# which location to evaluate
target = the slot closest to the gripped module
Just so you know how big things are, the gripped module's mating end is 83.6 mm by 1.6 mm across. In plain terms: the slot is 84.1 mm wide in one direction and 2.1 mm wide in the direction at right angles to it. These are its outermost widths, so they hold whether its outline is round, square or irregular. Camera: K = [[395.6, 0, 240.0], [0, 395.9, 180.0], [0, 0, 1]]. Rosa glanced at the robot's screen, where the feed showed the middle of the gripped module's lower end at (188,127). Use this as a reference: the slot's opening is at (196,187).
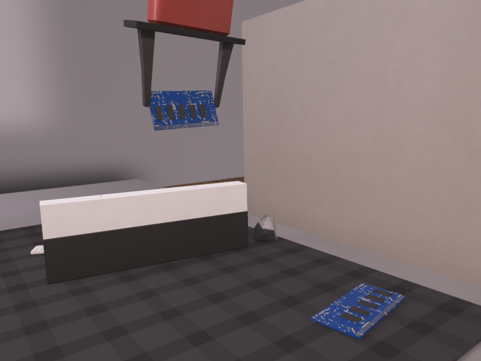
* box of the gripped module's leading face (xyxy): [156, 124, 217, 130]
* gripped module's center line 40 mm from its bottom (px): (180,91)
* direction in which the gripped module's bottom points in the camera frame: [0.21, 0.98, 0.00]
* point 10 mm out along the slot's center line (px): (196,178)
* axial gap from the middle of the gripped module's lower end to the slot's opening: 66 mm
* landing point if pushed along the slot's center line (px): (191,187)
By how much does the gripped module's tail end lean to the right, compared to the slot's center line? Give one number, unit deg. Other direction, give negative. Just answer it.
-10
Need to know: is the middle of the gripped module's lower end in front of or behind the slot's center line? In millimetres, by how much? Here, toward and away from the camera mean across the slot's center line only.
Hard to tell from this view: probably between 27 mm in front and 1 mm in front. A closer look or another angle would help.
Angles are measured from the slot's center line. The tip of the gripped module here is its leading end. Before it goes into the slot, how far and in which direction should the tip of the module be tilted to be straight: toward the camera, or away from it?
10° away from the camera
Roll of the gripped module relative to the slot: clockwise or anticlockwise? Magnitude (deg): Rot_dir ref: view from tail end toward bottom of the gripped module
anticlockwise, 16 degrees
